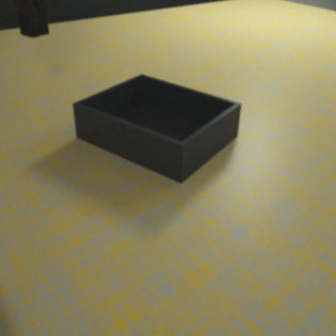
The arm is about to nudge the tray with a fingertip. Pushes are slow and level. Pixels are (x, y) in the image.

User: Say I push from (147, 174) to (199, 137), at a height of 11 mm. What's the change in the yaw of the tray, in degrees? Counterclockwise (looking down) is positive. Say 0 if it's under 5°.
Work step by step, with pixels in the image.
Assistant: In the image, it goes mostly right.
The center of mass is at (158, 125).
The push's line passes below the center of mass.
Pushing right, below the center of mass, turns it counterclockwise.
Answer: 36
